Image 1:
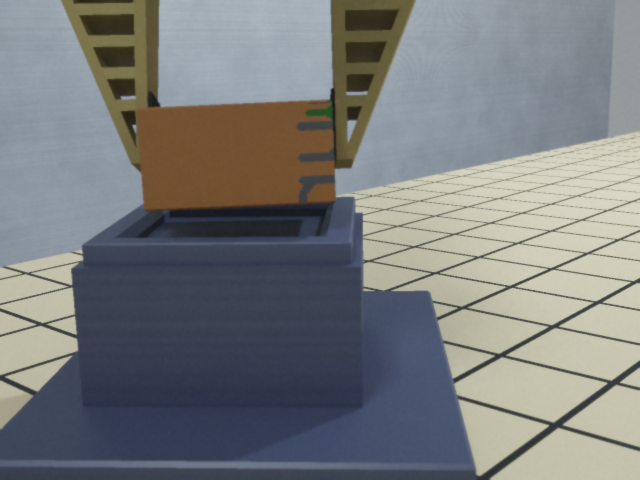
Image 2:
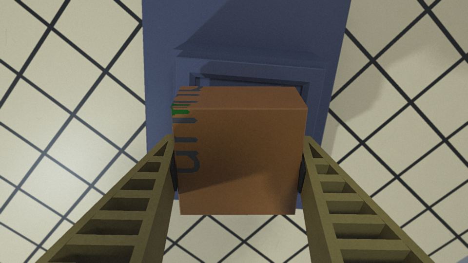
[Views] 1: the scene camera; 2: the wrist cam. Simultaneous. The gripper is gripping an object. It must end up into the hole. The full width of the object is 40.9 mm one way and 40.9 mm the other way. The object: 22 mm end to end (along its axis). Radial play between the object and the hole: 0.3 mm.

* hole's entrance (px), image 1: [235, 217]
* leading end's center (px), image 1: [246, 197]
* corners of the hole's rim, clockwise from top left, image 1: [125, 236], [169, 202], [326, 201], [317, 234]
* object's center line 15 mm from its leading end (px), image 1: [243, 134]
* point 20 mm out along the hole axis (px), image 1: [232, 132]
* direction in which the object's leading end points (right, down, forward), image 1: [0.04, 0.99, 0.16]
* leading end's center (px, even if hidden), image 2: [237, 136]
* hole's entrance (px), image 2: [244, 132]
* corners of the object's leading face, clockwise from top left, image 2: [182, 87], [293, 87], [284, 179], [189, 179]
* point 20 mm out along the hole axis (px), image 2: [245, 155]
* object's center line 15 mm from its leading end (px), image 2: [238, 156]
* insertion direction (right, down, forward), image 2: [0.02, -0.38, 0.93]
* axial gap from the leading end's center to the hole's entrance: 4.6 mm
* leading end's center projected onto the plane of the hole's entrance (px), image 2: [237, 132]
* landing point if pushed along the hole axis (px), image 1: [247, 217]

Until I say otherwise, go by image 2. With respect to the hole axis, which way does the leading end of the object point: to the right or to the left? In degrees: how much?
1 degree left

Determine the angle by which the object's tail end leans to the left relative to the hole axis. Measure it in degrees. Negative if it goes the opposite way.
-1

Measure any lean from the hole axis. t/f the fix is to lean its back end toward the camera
true

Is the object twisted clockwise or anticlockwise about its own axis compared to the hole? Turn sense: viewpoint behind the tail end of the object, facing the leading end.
anticlockwise
